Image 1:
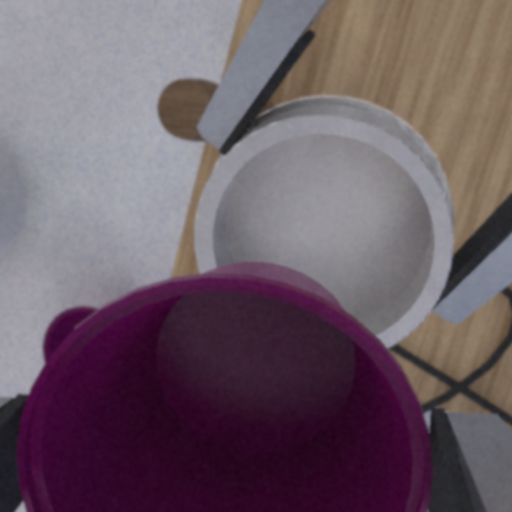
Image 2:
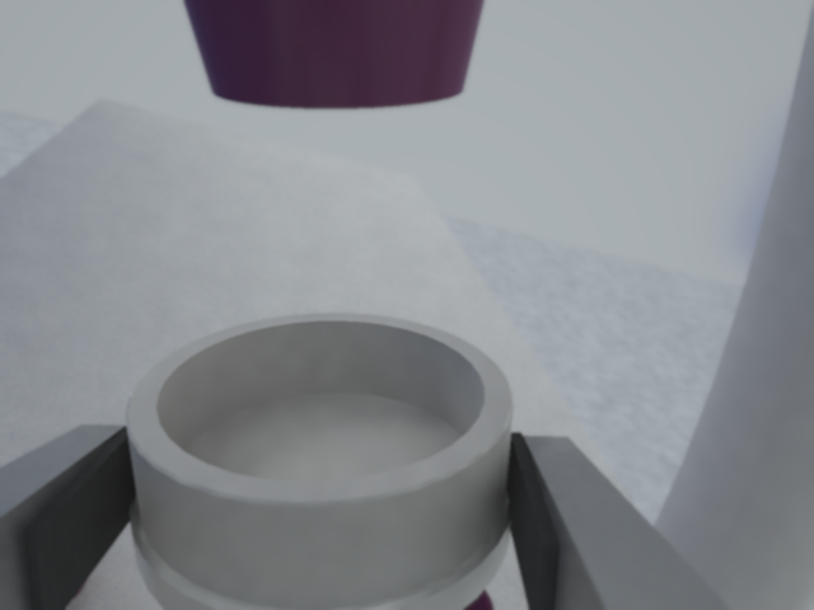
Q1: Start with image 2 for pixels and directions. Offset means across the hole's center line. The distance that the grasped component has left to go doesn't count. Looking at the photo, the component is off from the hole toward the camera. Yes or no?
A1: No
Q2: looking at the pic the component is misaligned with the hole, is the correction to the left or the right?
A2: to the left
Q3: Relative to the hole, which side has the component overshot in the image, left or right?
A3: Right
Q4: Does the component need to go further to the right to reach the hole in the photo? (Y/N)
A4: N
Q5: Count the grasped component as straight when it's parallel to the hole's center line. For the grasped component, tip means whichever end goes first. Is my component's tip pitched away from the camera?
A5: Yes.
